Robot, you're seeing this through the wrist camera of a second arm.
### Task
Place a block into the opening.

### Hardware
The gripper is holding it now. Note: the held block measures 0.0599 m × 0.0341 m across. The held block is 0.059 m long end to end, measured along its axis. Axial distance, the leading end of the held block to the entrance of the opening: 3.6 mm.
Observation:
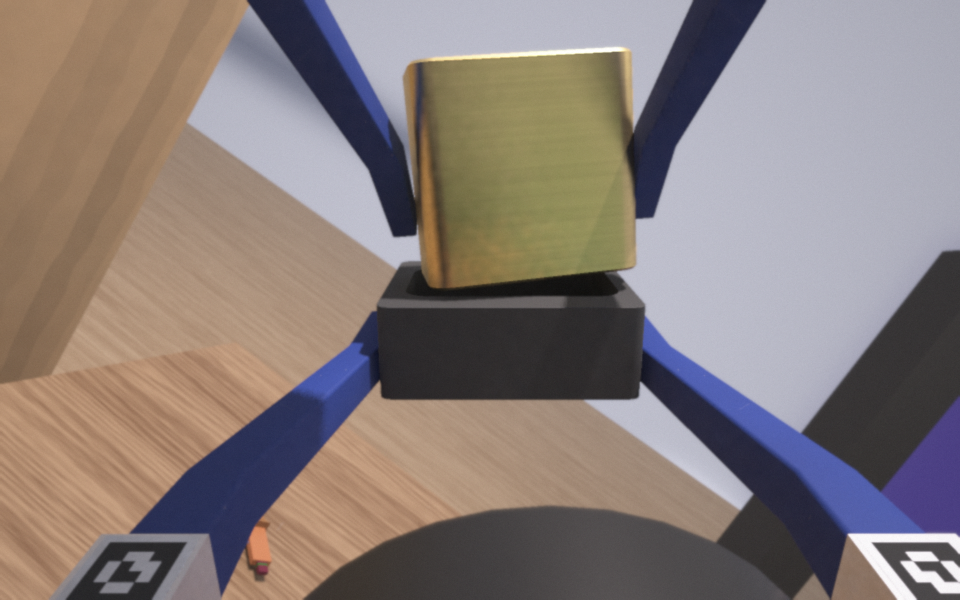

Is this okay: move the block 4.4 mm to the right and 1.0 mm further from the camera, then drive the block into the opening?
No. That move goes the wrong way. Swing the block's rear end 4.5 degrees to the right and 2.4 degrees nearer to the camera, pivoting on its leading end. Turn it 10.6 degrees clockwise, as seen from its rear end. Shift the block 4.4 mm to the left and 1.0 mm further from the camera. Then push it straight in.
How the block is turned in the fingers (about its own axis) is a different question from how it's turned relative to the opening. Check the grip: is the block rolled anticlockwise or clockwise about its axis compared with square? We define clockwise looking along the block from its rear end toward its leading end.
Anticlockwise
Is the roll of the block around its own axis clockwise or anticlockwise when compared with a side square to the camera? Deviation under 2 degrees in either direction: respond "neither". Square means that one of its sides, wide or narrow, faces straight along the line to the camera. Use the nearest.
Anticlockwise
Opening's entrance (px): (510, 280)
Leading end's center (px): (525, 270)
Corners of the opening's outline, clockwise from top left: (416, 268), (600, 268), (623, 296), (402, 296)
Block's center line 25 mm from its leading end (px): (520, 185)
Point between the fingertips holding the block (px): (521, 215)
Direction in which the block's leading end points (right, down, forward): [0.08, 0.97, 0.22]
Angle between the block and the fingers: 39.0 degrees
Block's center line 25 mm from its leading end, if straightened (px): (526, 185)
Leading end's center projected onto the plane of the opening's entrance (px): (525, 281)
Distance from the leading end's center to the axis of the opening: 4.5 mm
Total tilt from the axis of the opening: 5.1 degrees
